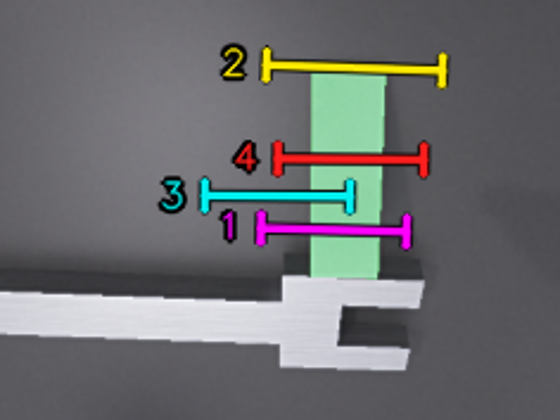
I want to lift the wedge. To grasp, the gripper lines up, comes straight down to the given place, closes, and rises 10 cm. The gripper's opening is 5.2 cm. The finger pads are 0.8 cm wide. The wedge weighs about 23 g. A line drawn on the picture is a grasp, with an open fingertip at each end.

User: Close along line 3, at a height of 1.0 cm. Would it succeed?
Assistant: No
